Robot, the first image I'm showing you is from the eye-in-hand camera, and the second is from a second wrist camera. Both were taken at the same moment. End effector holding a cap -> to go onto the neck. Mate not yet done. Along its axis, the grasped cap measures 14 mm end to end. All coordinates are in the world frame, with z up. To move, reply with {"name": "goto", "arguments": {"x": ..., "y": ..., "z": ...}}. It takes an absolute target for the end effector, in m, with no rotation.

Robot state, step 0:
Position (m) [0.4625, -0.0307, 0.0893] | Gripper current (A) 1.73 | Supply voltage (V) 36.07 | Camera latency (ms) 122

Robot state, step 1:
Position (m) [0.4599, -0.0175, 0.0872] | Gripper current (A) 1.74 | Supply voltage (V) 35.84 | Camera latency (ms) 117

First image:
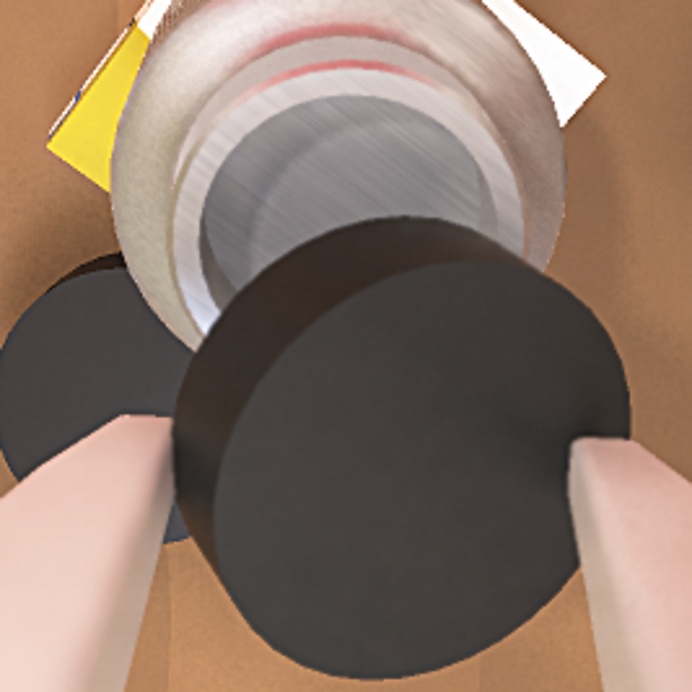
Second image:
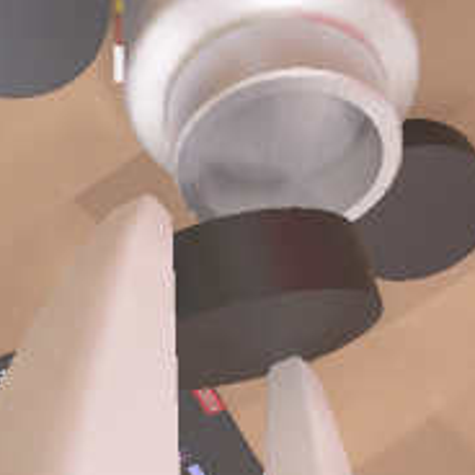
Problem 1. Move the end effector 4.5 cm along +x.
{"name": "goto", "arguments": {"x": 0.5049, "y": -0.0175, "z": 0.0872}}
